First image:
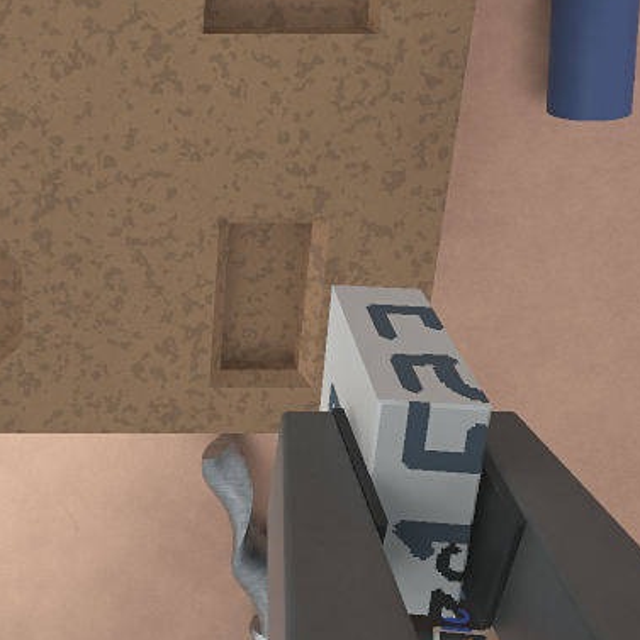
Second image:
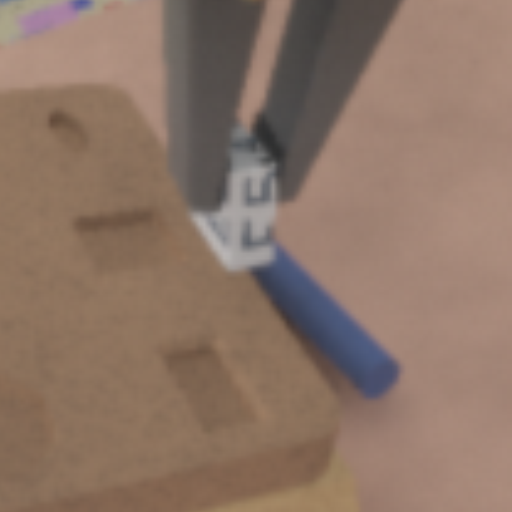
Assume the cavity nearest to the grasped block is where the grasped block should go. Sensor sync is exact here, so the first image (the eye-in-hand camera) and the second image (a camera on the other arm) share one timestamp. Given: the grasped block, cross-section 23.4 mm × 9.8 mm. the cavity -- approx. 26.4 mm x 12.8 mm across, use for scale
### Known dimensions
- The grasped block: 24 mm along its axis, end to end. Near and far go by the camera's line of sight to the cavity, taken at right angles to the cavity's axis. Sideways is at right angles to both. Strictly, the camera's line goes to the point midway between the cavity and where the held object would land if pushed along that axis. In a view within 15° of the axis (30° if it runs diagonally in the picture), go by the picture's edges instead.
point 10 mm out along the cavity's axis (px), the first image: (282, 337)
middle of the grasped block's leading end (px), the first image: (365, 375)
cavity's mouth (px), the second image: (211, 380)
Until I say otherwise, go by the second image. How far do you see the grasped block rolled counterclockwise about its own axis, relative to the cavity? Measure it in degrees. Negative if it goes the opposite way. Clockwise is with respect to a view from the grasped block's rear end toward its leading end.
0.0
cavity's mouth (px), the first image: (267, 304)
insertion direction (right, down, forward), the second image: [-0.25, 0.81, 0.53]
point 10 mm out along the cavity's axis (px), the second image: (216, 347)
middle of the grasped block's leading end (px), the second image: (229, 237)
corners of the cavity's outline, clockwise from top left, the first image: (232, 227), (316, 227), (300, 377), (222, 377)
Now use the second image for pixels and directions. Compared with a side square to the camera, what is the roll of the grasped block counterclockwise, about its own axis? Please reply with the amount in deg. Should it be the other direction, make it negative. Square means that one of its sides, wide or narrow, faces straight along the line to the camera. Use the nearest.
23.8
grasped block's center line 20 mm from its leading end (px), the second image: (230, 158)
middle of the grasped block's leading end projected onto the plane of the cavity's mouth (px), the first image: (296, 255)
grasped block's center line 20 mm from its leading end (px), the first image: (407, 484)
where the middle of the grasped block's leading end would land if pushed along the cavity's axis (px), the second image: (211, 353)
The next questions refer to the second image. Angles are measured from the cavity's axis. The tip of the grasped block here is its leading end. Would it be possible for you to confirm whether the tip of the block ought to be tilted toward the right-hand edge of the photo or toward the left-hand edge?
It ought to be tilted toward the left-hand edge.
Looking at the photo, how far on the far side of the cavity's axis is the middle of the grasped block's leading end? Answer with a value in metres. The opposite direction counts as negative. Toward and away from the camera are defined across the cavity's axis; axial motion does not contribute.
0.009
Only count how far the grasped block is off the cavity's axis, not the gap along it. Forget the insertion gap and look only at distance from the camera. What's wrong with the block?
Too far from the camera.
